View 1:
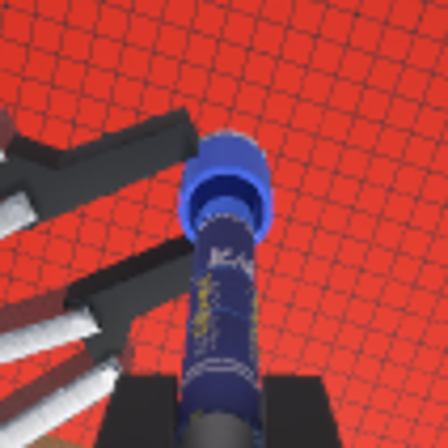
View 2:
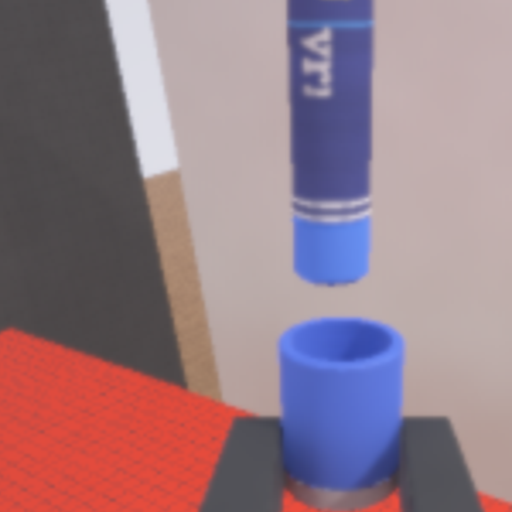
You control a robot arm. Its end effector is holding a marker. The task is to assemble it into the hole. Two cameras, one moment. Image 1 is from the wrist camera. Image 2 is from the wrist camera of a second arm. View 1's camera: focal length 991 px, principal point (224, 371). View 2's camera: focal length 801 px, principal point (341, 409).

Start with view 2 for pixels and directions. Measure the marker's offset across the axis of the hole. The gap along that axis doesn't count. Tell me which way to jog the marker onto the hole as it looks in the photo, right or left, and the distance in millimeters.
Right, 1.5 millimeters
